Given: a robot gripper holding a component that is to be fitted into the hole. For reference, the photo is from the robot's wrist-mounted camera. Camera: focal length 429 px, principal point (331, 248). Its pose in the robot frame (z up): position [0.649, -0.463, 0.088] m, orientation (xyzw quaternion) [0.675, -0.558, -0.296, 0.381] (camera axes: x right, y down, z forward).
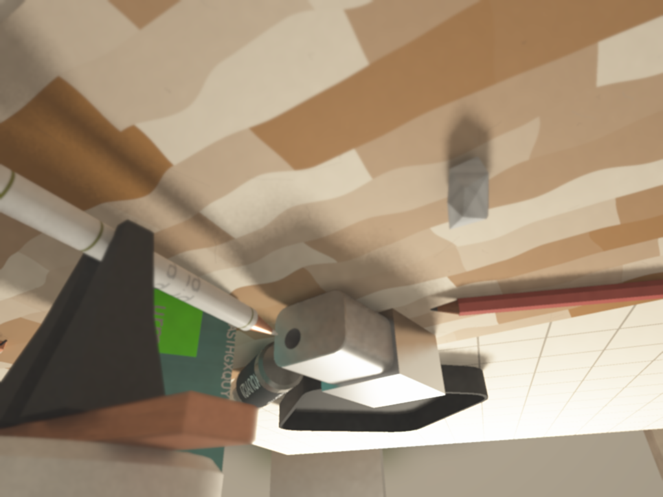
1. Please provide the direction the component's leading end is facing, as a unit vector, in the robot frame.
[-0.79, -0.62, -0.03]
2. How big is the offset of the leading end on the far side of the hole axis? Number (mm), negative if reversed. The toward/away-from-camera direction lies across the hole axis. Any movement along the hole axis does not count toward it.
-0.5
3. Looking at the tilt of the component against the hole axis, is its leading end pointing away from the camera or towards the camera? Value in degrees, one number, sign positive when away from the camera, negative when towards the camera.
+10
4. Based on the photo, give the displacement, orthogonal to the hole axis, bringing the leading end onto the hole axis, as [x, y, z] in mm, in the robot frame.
[0.0, 0.0, -1.0]
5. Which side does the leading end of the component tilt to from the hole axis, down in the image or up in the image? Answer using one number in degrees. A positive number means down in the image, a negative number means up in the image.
+3
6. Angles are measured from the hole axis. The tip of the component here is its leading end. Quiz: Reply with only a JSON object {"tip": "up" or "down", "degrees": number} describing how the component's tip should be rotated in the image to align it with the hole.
{"tip": "up", "degrees": 3}
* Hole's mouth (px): (292, 338)
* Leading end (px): (276, 334)
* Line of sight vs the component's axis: 38°
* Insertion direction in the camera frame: [0.60, 0.42, 0.69]
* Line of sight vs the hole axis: 46°
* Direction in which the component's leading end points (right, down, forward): [0.44, 0.44, 0.78]
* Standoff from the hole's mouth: 10.3 mm
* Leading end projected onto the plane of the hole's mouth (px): (292, 340)
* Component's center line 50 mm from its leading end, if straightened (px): (178, 294)
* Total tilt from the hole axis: 10°
